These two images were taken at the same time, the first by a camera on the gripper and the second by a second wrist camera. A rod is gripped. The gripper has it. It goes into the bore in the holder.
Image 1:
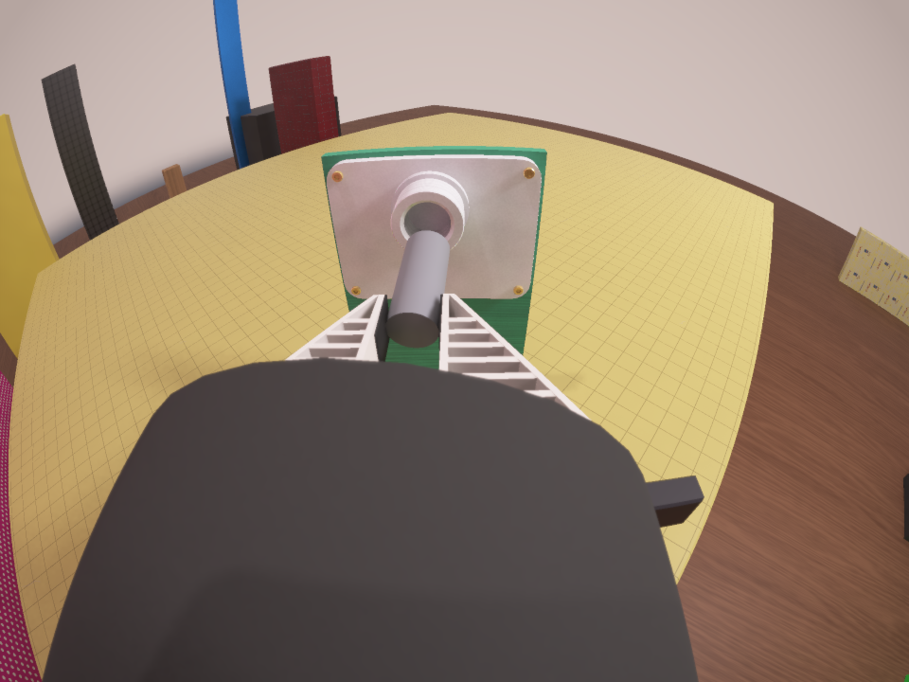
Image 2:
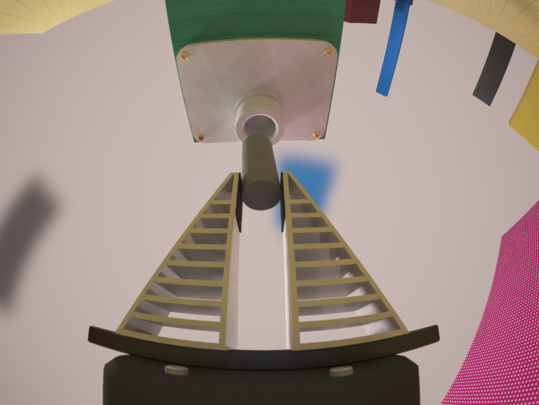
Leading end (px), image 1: (427, 248)
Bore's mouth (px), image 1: (427, 225)
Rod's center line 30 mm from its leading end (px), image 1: (415, 312)
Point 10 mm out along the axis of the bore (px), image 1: (425, 237)
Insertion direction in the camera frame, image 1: [0.02, -0.66, 0.75]
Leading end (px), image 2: (257, 147)
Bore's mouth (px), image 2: (259, 129)
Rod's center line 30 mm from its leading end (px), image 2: (260, 184)
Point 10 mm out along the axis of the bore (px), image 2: (260, 140)
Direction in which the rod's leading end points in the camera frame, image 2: [-0.09, -0.68, 0.73]
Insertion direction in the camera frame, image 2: [-0.03, -0.79, 0.62]
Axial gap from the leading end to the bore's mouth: 16.9 mm
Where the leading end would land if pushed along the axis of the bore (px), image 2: (257, 128)
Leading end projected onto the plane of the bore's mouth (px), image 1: (431, 227)

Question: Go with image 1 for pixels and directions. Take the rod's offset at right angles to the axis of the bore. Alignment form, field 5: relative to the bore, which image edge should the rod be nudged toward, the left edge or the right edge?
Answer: Left edge

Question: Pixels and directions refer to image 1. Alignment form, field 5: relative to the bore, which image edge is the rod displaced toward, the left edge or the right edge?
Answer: Right edge

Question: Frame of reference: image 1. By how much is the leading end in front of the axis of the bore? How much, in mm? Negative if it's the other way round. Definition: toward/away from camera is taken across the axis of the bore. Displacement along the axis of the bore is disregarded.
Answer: -0.6

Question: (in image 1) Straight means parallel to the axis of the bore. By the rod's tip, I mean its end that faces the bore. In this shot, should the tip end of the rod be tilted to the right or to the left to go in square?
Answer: It should be tilted to the left.

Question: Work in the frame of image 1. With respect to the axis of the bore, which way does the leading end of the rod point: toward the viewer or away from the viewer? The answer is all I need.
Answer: Toward

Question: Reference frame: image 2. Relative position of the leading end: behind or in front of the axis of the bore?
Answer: In front

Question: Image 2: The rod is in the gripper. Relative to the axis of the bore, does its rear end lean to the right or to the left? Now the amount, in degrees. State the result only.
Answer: Right, 3°

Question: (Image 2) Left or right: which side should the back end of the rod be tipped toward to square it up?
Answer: Left

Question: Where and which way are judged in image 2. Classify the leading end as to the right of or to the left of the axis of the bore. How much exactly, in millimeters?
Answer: Left, 1.5 mm
